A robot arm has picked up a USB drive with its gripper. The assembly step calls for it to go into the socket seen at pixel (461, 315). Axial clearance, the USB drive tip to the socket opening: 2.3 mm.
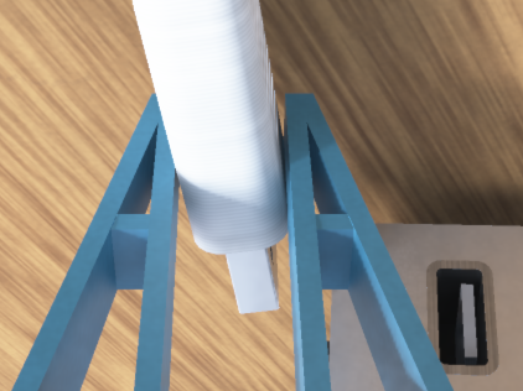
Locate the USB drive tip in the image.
(258, 274)
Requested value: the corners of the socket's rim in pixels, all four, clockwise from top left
(436, 268), (482, 269), (488, 366), (439, 364)
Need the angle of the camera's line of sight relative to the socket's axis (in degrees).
33°
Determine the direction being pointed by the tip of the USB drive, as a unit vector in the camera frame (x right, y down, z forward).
[0.16, 0.76, 0.63]
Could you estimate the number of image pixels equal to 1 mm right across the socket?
9.0
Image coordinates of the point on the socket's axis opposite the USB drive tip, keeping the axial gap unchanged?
(462, 304)
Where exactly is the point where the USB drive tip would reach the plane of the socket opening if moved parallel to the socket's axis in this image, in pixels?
(259, 285)
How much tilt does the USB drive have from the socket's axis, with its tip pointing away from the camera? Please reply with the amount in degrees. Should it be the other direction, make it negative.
-9
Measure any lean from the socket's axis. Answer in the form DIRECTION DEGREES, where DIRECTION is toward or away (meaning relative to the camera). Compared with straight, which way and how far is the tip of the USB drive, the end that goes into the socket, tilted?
toward 9
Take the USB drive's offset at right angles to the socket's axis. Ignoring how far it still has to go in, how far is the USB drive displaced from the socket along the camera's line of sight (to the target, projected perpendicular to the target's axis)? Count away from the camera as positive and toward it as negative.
+3.6 mm
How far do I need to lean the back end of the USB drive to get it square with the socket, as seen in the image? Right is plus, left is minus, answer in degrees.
5°
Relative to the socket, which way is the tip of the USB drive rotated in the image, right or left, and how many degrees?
Right, 5 degrees
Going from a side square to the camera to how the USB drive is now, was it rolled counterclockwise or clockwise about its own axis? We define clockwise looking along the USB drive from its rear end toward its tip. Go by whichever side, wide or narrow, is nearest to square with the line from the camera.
clockwise
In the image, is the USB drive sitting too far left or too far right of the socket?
Left
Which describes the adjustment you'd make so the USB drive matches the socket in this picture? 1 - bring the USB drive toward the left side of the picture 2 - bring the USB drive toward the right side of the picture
2
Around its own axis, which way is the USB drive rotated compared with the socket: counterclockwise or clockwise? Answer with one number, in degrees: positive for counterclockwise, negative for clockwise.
6
